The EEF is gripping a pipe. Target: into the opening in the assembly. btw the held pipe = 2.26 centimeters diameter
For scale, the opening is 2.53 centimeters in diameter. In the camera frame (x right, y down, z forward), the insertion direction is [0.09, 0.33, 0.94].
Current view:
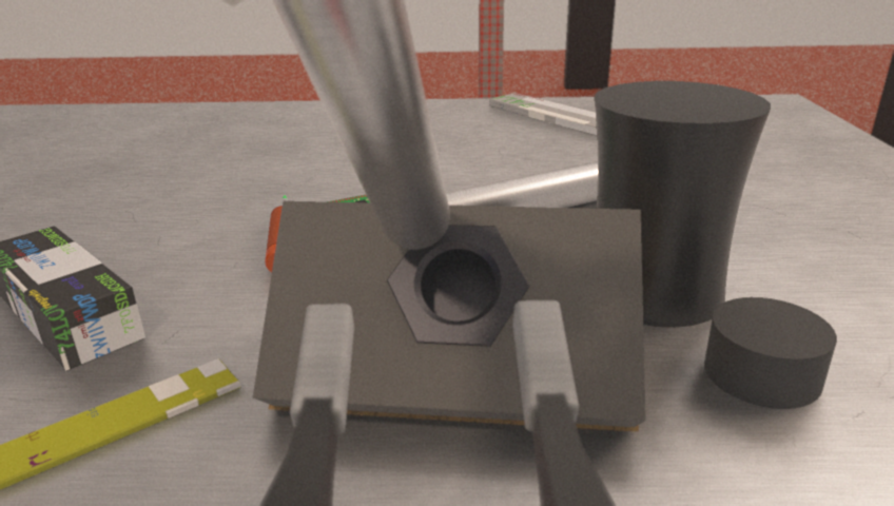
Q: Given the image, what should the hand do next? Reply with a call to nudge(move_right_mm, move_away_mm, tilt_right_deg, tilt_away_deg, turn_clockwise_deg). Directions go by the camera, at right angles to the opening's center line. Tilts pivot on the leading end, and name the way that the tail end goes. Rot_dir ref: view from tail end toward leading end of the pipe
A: nudge(6.8, -20.9, 0, 0, 0)
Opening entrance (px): [457, 282]
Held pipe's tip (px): [415, 216]
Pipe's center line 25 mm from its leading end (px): [404, 183]
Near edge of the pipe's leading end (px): [424, 247]
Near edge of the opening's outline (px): [468, 317]
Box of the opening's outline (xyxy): [419, 246, 495, 319]
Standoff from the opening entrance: 14 mm
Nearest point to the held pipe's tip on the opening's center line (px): [453, 268]
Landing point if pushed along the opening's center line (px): [421, 232]
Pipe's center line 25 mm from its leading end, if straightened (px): [404, 183]
